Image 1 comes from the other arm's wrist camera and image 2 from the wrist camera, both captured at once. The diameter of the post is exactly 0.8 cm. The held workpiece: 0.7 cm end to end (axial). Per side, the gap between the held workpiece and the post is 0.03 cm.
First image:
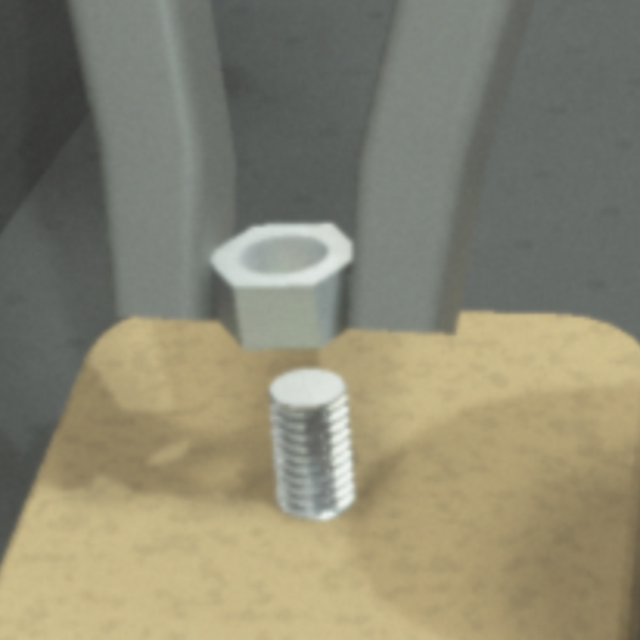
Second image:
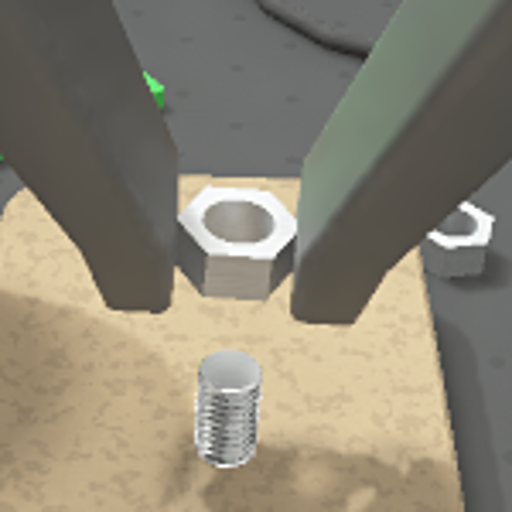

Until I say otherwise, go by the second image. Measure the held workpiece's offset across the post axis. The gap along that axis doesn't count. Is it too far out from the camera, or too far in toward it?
Too far out from the camera, 6 mm.
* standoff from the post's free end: 11 mm
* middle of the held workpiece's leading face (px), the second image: [232, 266]
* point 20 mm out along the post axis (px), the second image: [239, 238]
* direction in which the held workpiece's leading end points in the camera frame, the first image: [0.05, 0.81, 0.58]
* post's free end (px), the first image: [307, 387]
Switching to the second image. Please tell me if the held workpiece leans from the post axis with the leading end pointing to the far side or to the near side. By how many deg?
1° to the far side
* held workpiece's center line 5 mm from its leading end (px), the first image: [285, 272]
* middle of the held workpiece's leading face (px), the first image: [292, 319]
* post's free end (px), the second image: [230, 369]
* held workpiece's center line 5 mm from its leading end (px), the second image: [237, 233]
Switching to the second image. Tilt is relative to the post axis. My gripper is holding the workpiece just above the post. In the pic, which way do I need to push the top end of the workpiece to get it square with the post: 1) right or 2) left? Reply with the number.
2
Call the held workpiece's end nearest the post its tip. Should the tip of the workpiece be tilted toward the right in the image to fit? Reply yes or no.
yes
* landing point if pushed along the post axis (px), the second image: [228, 335]
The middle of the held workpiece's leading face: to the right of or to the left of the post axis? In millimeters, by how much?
1 mm left
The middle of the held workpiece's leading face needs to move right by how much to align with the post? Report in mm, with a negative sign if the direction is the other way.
1
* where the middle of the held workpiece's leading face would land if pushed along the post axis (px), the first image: [300, 419]
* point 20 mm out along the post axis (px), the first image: [293, 203]
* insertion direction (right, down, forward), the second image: [-0.06, 0.65, 0.76]
